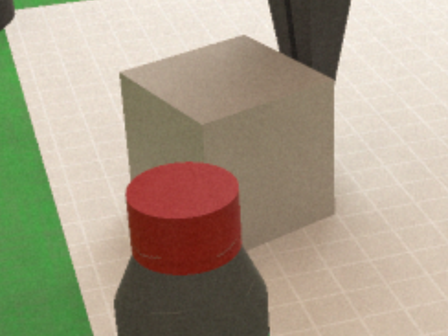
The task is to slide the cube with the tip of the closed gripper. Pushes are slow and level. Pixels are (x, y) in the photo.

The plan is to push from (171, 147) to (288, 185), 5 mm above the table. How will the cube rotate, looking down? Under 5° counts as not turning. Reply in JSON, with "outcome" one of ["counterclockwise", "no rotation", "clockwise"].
{"outcome": "clockwise"}
